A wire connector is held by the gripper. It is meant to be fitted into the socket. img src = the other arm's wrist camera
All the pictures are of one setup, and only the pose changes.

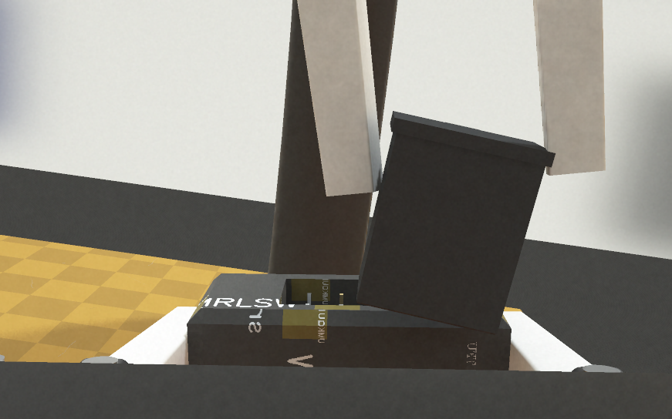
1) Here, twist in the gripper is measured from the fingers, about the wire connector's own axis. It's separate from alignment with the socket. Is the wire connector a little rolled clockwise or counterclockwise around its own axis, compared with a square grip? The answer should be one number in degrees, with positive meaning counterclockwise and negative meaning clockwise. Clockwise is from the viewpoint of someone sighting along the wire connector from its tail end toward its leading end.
9
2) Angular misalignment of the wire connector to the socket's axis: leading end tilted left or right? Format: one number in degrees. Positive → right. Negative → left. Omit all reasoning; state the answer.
-12
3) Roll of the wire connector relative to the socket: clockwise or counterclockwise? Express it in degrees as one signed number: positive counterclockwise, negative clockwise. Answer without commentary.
-2
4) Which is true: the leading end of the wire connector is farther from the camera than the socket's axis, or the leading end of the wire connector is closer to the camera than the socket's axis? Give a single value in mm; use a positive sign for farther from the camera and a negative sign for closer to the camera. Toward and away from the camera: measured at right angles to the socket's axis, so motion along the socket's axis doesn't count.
-16.8
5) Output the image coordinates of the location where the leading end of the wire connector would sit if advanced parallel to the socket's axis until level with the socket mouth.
[422, 327]

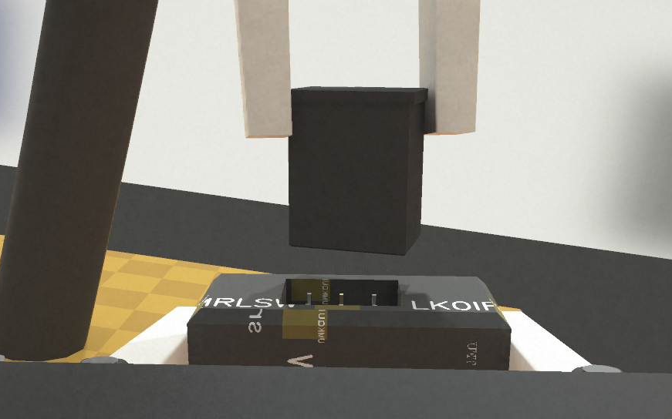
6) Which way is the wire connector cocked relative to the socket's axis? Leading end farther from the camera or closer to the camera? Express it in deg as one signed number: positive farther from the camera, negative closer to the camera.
0
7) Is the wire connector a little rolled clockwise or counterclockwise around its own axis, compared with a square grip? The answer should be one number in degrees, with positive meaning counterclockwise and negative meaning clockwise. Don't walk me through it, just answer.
-27
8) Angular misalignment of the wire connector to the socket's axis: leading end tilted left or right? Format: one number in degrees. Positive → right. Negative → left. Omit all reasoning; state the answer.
0
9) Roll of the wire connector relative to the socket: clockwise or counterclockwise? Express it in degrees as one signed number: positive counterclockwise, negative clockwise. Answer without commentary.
-15
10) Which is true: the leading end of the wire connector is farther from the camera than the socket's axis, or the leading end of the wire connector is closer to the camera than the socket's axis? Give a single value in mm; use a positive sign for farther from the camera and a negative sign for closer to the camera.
4.1
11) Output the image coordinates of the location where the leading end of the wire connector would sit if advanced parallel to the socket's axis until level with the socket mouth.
[355, 284]

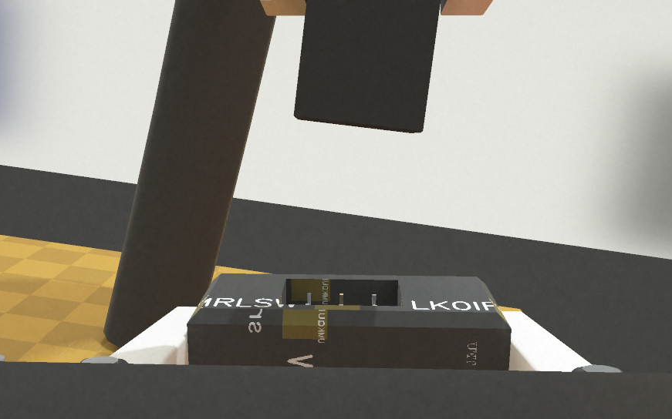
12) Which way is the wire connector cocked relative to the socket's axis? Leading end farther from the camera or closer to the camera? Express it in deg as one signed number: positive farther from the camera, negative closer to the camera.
-7
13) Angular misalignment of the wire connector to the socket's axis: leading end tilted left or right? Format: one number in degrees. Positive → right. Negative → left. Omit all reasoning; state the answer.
-7
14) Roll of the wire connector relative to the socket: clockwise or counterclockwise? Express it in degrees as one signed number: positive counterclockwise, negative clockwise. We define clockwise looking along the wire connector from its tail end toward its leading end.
2
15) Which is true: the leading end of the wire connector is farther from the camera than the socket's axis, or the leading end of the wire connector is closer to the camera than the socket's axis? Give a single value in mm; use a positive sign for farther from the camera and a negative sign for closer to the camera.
-0.2
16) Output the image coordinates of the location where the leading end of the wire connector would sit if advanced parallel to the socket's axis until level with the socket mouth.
[354, 292]

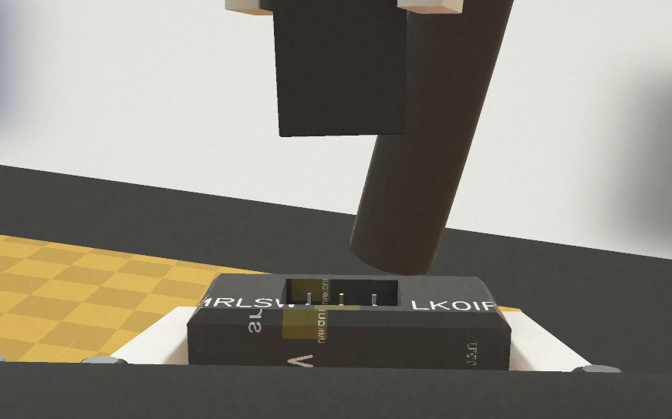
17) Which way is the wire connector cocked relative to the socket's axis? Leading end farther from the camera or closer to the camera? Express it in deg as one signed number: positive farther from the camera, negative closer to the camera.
5
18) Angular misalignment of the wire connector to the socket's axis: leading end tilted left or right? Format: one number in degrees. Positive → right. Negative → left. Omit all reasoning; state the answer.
2
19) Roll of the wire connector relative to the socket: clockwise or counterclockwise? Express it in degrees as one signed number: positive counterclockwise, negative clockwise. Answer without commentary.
0
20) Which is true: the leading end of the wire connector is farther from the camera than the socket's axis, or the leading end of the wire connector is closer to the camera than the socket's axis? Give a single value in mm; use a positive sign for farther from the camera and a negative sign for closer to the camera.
2.3
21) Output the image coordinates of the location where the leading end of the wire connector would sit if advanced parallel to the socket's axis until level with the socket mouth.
[341, 287]

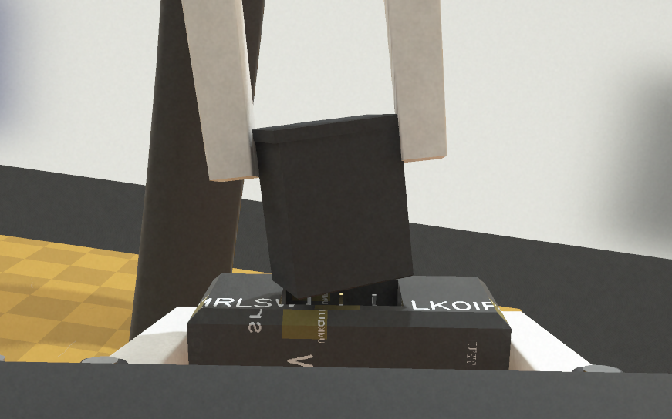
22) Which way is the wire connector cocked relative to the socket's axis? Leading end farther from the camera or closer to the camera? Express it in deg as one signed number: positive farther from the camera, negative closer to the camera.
-2
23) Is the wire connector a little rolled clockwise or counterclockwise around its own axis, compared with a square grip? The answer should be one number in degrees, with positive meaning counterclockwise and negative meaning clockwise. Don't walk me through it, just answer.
23
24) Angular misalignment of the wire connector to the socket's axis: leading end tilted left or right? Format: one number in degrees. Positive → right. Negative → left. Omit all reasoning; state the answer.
6
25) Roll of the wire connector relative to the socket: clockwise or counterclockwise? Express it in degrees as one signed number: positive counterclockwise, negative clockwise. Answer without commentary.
23
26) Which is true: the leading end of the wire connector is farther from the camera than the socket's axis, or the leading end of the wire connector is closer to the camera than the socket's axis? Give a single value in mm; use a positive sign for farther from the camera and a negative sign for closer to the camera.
-3.1
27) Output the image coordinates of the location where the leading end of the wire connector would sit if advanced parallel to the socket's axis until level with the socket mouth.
[341, 297]

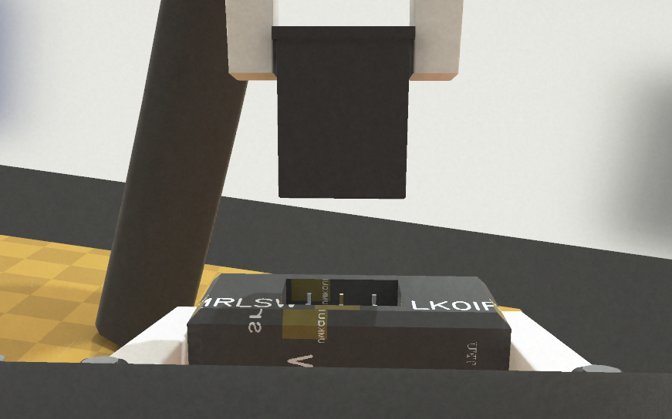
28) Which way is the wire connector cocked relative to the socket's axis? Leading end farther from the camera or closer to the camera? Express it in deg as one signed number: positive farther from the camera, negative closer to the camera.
0
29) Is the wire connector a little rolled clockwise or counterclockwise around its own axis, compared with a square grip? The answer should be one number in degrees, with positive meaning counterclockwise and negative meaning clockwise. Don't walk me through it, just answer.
0
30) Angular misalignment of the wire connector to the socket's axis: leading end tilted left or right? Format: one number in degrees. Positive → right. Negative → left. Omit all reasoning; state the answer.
0
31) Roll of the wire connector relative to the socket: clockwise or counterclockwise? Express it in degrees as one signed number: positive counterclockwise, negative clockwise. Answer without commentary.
0
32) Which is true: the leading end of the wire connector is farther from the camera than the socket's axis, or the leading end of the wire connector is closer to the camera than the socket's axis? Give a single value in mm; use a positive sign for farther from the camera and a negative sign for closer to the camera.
0.0
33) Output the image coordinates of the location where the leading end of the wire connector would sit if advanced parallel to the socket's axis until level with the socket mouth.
[341, 291]

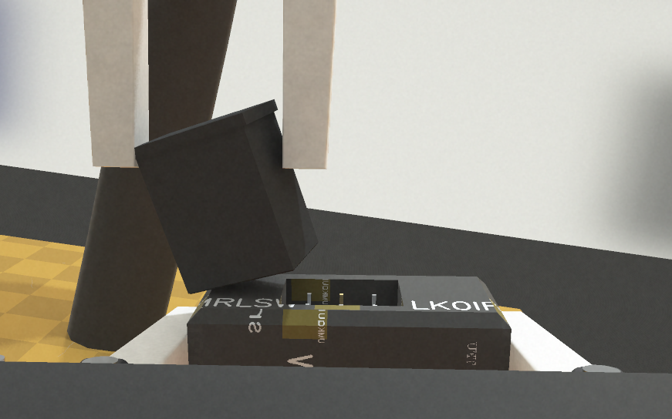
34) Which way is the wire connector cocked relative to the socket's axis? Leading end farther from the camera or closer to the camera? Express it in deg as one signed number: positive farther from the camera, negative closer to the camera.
-1
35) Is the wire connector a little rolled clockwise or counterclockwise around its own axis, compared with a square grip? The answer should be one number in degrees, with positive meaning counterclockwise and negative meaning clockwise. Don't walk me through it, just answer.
-15
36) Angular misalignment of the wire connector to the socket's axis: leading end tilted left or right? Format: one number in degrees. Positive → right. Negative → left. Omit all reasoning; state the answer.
18
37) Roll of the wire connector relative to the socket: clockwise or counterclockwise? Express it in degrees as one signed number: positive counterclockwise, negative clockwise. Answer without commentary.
-15
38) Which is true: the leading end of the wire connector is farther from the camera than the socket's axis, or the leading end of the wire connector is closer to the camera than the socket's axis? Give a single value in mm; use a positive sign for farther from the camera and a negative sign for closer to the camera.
2.1
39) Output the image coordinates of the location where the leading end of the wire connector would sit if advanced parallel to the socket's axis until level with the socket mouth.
[255, 288]

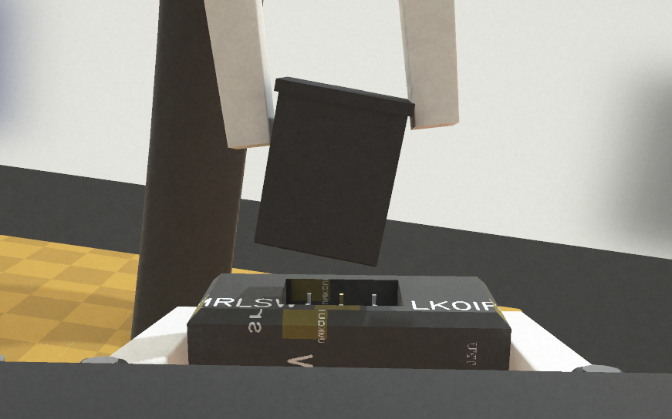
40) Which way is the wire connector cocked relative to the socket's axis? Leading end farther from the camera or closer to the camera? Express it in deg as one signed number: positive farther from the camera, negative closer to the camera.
0
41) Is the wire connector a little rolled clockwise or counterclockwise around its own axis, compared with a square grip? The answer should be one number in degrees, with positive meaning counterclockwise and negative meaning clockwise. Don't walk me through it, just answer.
-3
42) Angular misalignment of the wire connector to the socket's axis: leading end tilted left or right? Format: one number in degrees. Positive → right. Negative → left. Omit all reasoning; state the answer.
-10
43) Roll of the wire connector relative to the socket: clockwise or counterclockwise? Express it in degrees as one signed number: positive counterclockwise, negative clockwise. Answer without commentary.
-3
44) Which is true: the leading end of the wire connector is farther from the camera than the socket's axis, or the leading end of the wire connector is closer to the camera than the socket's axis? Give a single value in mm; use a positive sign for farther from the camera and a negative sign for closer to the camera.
-0.6
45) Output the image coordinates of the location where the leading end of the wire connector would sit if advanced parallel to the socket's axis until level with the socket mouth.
[318, 292]
